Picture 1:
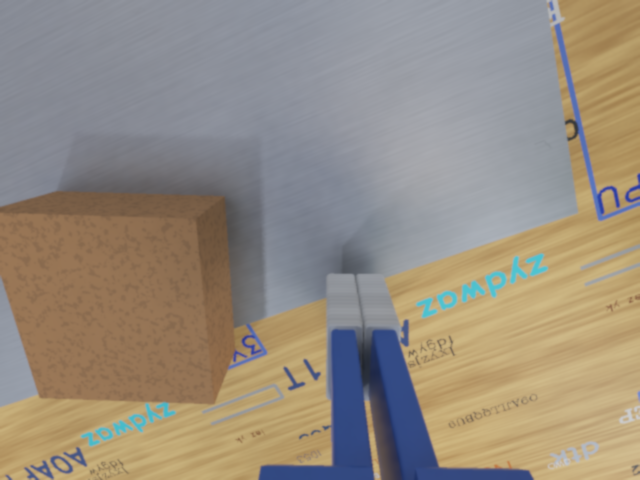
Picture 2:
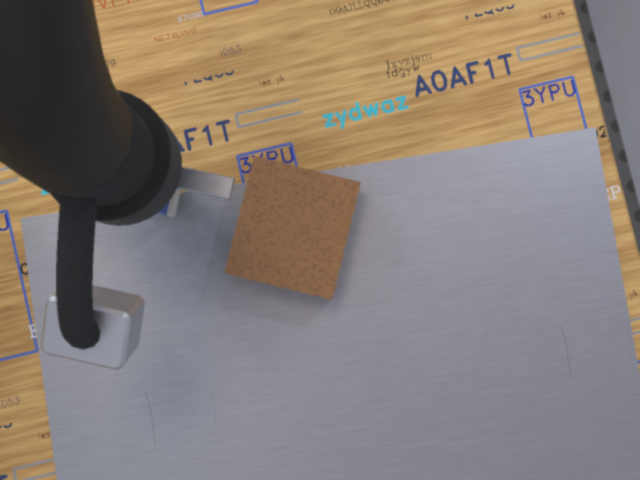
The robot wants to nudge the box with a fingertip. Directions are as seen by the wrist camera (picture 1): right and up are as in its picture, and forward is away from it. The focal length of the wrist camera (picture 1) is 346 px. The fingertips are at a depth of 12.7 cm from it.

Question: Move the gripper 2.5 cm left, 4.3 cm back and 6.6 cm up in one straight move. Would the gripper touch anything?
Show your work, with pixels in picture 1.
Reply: Path of the gripper's tip: [354, 306] to [267, 68]
Height above the table: 1.0 cm to 2.9 cm
Nothing is in the way.
Answer: No.
